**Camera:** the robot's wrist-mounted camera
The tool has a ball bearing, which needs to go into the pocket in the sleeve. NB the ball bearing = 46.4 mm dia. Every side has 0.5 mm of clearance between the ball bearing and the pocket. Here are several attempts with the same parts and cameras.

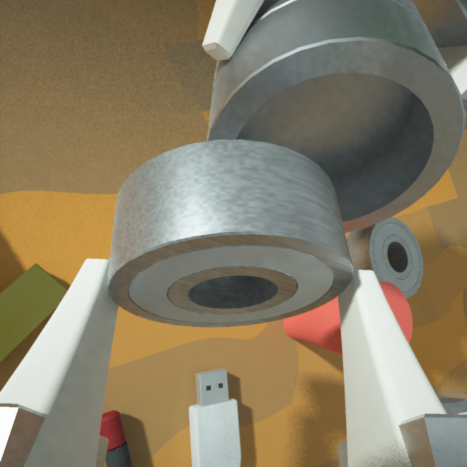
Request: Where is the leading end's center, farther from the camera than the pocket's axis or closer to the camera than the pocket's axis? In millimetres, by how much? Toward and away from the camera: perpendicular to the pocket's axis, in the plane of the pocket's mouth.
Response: closer, 3 mm
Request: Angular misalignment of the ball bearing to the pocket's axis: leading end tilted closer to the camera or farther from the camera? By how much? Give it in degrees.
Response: closer, 6°
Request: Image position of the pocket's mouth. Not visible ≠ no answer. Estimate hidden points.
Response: [328, 166]
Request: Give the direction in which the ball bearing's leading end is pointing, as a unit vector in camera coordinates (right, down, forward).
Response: [-0.08, -0.89, 0.45]

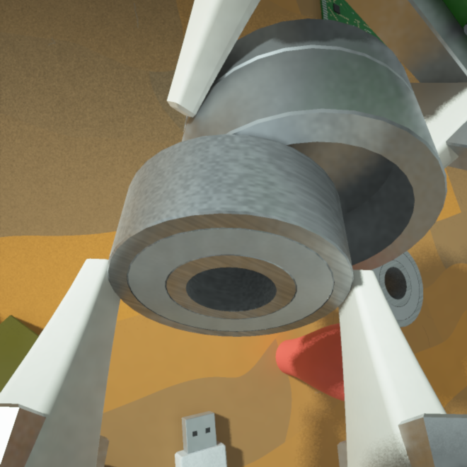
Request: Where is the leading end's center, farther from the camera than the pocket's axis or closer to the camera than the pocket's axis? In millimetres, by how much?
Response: closer, 3 mm
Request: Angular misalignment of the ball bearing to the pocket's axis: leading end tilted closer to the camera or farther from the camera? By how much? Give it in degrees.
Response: farther, 2°
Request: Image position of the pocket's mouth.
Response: [303, 224]
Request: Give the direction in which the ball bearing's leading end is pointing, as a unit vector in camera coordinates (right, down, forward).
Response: [0.01, -0.82, 0.57]

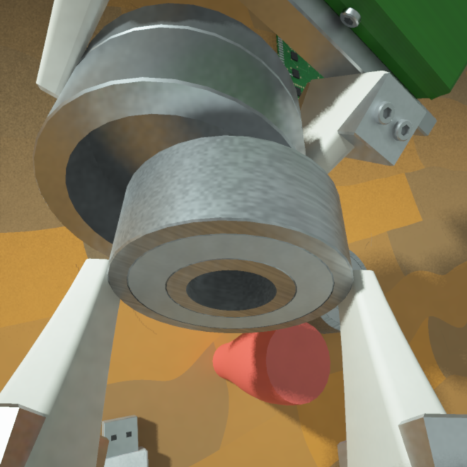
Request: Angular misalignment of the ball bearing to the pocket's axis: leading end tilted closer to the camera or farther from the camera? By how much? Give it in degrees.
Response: closer, 3°
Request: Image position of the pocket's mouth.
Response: [177, 208]
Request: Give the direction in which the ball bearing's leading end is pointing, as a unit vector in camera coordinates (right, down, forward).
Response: [0.00, -0.85, 0.53]

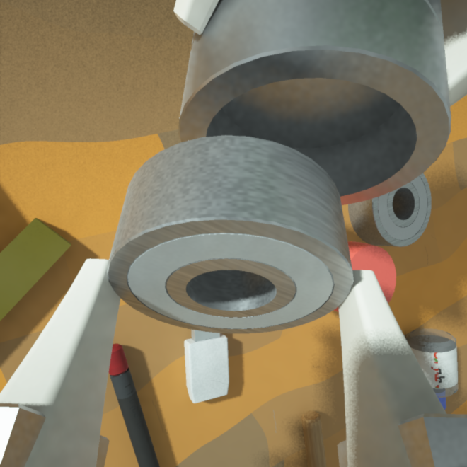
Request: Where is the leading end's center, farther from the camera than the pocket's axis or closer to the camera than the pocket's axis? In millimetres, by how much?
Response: 0 mm
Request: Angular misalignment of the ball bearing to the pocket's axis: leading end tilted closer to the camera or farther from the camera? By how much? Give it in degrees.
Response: farther, 16°
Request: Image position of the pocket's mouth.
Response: [305, 154]
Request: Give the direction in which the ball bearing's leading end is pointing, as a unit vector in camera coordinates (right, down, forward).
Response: [0.01, -0.84, 0.54]

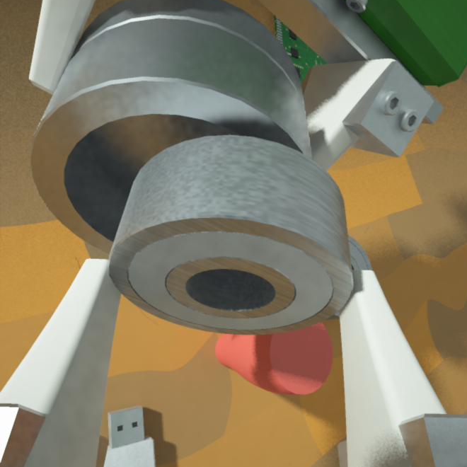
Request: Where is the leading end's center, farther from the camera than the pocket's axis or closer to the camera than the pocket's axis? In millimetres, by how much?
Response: 0 mm
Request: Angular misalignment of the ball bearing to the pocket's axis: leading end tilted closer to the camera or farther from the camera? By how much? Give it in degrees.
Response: 0°
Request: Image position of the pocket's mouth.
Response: [180, 206]
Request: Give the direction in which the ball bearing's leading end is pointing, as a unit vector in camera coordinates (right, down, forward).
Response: [0.06, -0.83, 0.55]

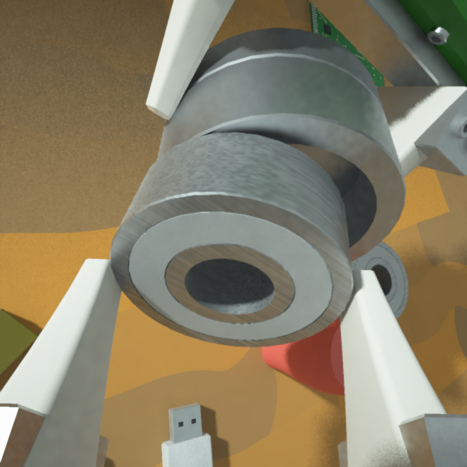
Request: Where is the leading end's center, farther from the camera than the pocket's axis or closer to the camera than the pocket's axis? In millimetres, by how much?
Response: closer, 4 mm
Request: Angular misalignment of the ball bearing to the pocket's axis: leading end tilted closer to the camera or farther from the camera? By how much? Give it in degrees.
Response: farther, 10°
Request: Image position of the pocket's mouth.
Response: [275, 221]
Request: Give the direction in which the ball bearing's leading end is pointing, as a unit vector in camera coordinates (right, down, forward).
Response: [0.11, -0.73, 0.67]

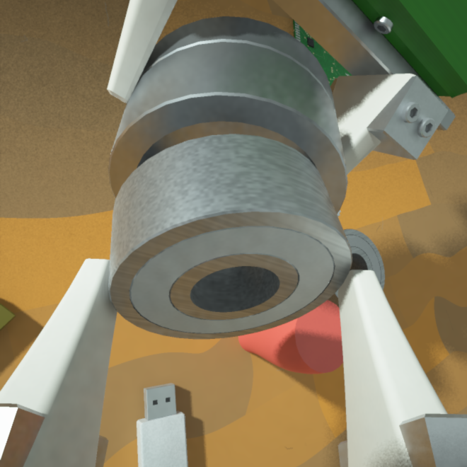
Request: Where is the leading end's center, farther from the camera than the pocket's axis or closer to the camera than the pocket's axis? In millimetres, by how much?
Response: closer, 7 mm
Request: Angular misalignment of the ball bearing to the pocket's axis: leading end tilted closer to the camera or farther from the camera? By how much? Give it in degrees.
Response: farther, 3°
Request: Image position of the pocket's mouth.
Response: [229, 199]
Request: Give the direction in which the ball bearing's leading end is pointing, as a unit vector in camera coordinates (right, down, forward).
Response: [-0.17, -0.81, 0.56]

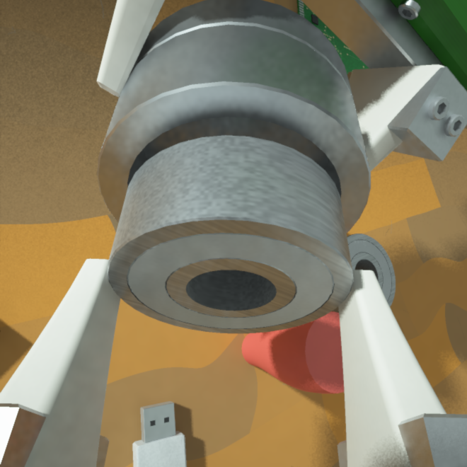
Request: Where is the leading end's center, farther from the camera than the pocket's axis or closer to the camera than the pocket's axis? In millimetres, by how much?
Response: 0 mm
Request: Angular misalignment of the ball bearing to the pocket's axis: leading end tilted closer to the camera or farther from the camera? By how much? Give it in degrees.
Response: 0°
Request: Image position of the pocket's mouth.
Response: [235, 206]
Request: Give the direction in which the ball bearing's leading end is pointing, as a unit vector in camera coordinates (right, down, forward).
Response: [0.01, -0.84, 0.54]
